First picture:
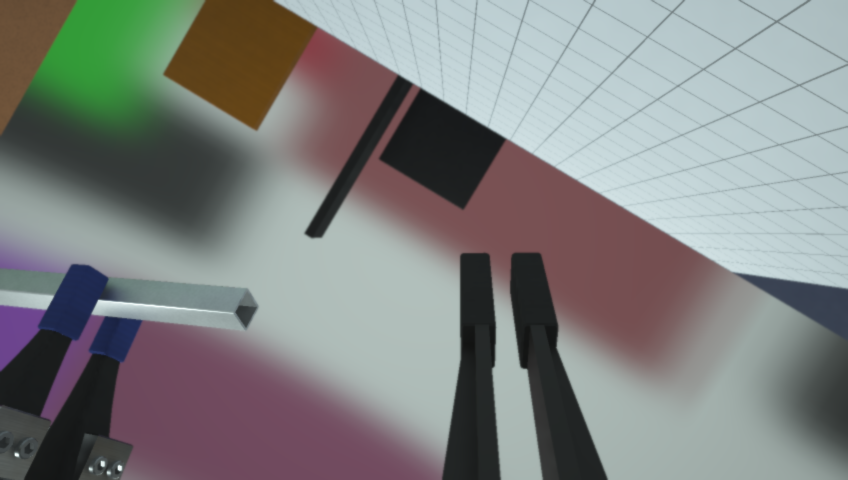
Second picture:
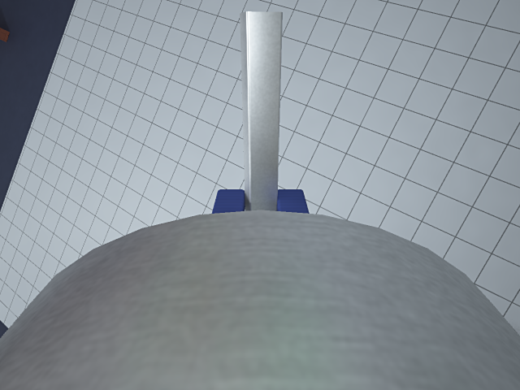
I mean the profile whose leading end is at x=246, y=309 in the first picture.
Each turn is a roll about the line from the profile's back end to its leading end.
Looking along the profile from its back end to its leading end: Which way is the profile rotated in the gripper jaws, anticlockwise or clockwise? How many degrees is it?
14° anticlockwise
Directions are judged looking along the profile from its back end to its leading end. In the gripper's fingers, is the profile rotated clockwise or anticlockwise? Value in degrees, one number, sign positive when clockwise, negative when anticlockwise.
-14
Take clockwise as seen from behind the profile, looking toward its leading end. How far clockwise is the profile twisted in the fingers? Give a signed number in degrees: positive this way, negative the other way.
-14
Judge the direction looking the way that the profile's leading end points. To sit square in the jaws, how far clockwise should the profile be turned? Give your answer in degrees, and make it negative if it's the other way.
14
